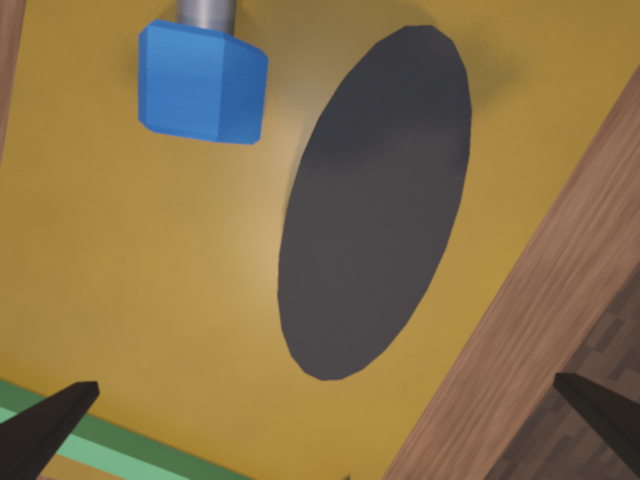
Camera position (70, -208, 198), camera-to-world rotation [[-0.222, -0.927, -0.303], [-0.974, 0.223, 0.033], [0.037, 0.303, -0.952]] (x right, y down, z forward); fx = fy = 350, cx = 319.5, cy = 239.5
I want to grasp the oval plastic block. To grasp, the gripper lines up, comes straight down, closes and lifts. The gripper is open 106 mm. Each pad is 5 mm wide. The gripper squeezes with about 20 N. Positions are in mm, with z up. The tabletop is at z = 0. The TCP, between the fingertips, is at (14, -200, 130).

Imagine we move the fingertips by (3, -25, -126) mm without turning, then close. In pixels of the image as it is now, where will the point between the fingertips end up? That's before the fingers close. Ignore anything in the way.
(358, 217)

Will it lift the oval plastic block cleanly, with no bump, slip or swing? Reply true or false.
true
